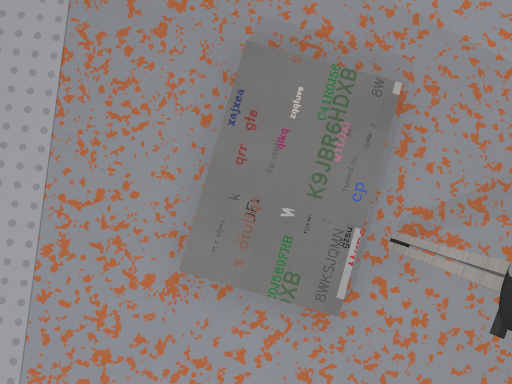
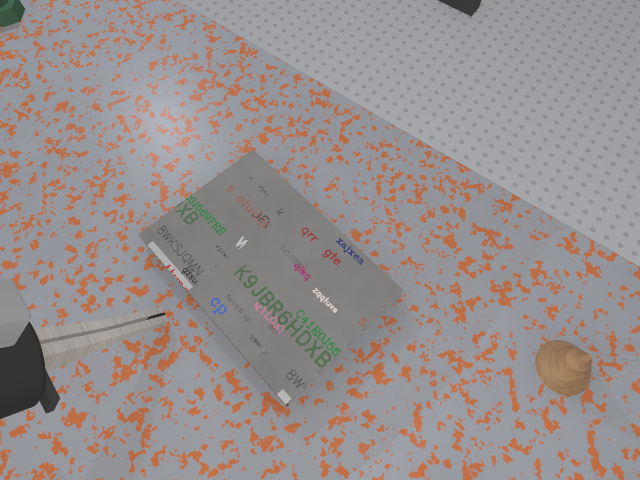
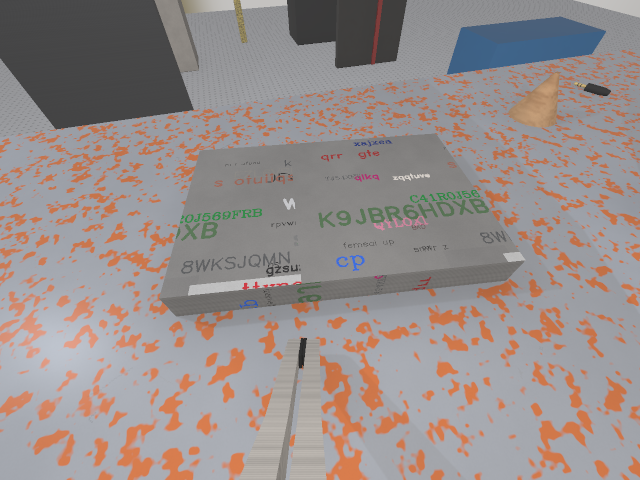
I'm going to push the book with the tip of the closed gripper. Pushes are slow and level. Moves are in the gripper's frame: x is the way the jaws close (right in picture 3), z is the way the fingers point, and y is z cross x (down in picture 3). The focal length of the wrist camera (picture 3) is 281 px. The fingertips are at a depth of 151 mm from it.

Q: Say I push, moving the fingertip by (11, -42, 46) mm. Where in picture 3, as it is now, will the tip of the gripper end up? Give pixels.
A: (322, 251)

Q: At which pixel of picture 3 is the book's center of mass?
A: (332, 206)

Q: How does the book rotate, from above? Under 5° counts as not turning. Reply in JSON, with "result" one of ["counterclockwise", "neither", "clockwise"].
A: {"result": "neither"}

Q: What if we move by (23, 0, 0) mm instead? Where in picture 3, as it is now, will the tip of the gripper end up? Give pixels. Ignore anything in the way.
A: (347, 343)

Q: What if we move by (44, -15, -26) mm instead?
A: (401, 342)
